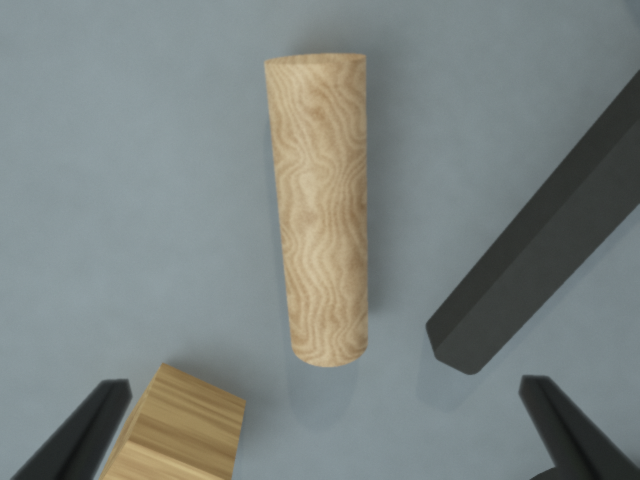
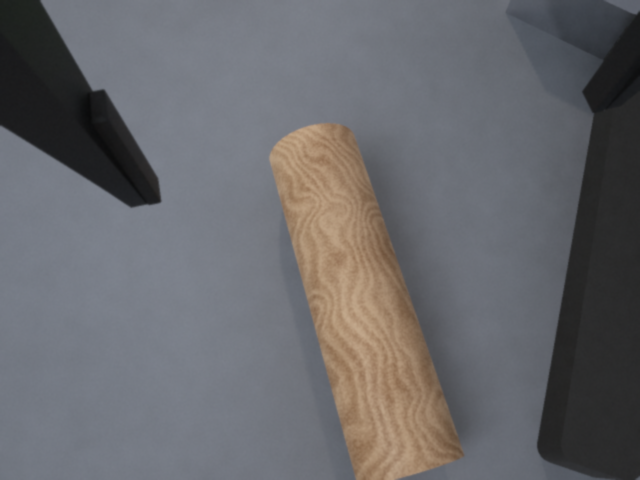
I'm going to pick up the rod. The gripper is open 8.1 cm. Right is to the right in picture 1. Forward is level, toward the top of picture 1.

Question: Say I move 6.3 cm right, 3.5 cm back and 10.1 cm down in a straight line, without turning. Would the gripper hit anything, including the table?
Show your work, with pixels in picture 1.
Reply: Path of the gripper's tip: (324, 385) to (467, 279)
Height above the table: 10.7 cm to 0.6 cm
After 9.1 cm, a finger hits the rod at (326, 301).
Answer: Yes
